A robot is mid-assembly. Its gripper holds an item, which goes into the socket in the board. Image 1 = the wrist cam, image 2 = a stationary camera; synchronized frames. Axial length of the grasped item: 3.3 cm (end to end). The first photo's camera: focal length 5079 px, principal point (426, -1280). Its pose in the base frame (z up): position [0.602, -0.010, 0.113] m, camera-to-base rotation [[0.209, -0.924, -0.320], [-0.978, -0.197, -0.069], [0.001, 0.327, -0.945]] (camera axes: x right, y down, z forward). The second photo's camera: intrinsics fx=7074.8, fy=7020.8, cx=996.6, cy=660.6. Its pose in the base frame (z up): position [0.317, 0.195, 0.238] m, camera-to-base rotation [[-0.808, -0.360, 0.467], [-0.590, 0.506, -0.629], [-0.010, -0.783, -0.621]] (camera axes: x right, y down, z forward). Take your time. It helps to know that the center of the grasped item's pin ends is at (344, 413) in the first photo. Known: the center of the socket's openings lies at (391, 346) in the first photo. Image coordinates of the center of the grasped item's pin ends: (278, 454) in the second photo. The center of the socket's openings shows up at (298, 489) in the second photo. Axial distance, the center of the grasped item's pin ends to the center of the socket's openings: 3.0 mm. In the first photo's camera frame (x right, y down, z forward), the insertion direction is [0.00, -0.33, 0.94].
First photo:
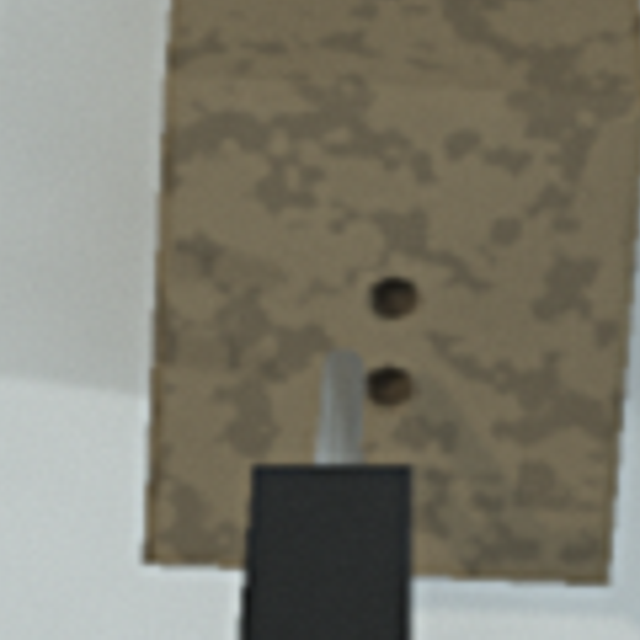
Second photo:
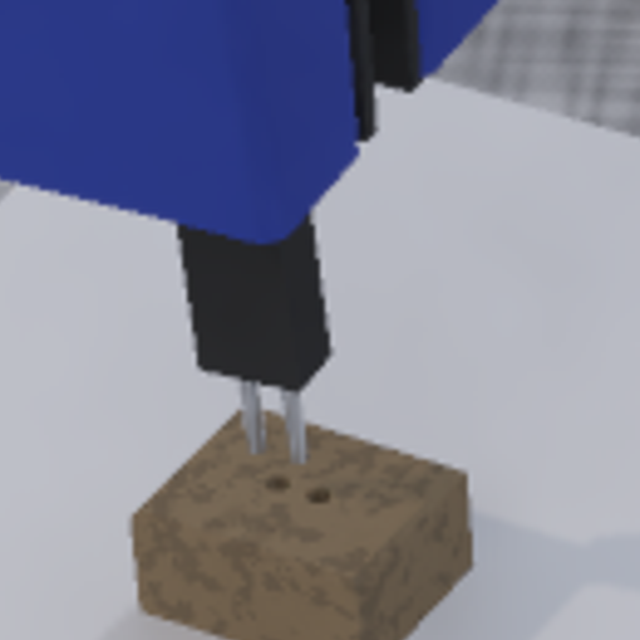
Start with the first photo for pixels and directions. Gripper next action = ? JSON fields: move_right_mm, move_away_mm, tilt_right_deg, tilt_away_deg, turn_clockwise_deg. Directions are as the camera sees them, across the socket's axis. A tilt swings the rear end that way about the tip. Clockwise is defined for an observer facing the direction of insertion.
{"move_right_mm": 1.1, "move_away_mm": 0.3, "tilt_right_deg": 1, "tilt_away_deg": 2, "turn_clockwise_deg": 4}
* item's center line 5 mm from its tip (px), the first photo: (336, 548)
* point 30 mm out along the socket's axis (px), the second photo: (256, 21)
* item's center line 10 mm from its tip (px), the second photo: (256, 303)
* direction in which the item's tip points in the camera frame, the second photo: [0.05, 0.78, 0.63]
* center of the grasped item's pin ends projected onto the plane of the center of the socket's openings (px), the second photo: (283, 498)
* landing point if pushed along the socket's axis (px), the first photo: (346, 334)

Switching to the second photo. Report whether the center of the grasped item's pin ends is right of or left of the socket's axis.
left

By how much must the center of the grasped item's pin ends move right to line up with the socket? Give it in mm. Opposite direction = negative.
+0.9

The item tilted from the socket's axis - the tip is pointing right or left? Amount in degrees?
right, 3°
